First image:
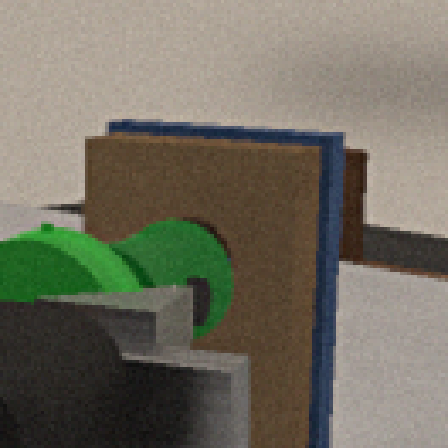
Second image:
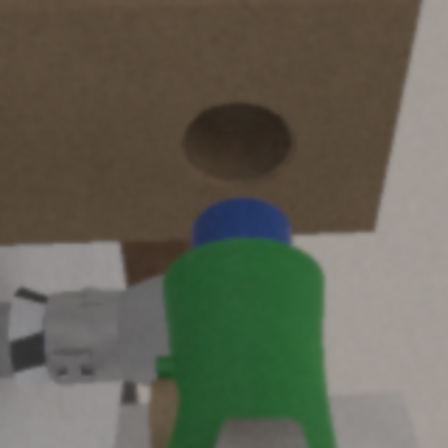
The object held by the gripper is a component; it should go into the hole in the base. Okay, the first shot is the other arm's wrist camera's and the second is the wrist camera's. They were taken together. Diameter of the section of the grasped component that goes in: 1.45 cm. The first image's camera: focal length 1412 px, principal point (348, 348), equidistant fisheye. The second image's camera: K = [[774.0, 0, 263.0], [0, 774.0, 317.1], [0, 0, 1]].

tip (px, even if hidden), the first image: (197, 271)
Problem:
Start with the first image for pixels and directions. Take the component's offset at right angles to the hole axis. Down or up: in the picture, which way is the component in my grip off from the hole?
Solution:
down
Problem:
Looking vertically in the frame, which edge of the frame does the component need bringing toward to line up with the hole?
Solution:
The top edge
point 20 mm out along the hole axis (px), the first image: (150, 277)
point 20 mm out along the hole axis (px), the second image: (242, 256)
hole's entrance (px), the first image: (191, 260)
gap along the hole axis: 10.7 mm
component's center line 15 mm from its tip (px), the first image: (166, 284)
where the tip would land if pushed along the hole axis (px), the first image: (218, 263)
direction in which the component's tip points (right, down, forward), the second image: [-0.05, -0.85, 0.53]
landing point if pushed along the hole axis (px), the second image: (238, 174)
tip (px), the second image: (241, 228)
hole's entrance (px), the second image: (237, 148)
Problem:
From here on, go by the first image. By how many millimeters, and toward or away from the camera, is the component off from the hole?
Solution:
5.2 mm toward the camera.
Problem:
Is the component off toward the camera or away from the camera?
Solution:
toward the camera
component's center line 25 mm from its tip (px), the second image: (248, 379)
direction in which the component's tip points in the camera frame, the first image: [0.28, -0.21, 0.94]
